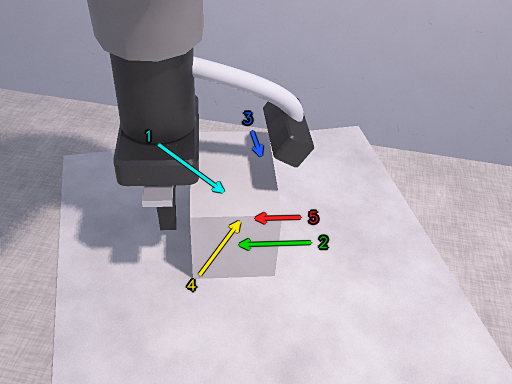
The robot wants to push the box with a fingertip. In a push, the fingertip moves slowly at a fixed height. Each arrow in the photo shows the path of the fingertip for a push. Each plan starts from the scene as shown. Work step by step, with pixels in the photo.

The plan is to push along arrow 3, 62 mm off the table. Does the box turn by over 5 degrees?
Center of mass: (232, 202)
Path: (252, 132) to (260, 154)
Looking along the push, its line passes 32 mm left of the center of mass.
Pushing on the left turns it clockwise.
Answer: Yes.

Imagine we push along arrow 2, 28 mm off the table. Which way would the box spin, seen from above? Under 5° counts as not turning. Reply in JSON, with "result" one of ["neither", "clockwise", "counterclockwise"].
Center of mass: (232, 202)
Path: (309, 242) to (240, 244)
Looking along the push, its line passes 41 mm left of the center of mass.
Pushing on the left turns it clockwise.
Answer: {"result": "clockwise"}
